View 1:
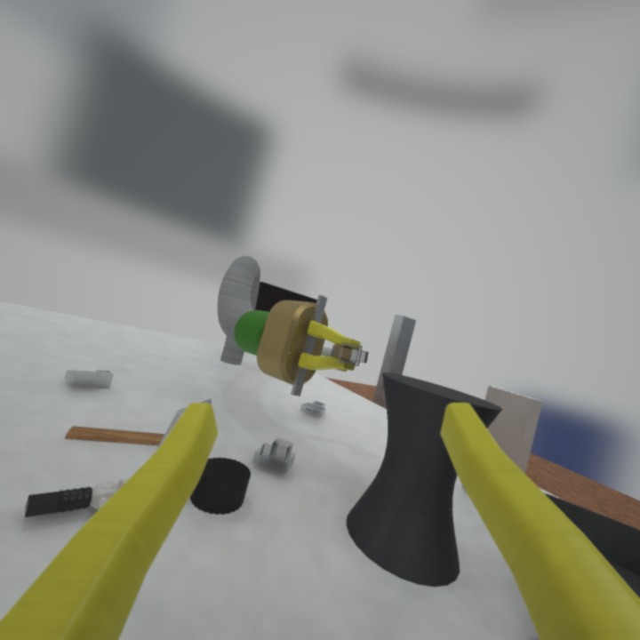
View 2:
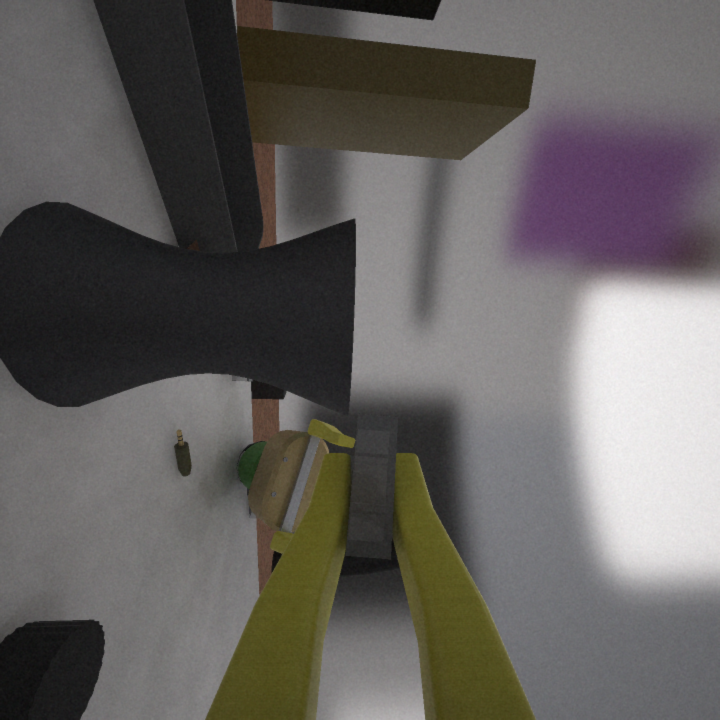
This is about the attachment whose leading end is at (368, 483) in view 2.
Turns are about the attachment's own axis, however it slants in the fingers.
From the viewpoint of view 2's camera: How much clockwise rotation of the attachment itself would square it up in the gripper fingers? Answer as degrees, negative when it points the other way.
-4
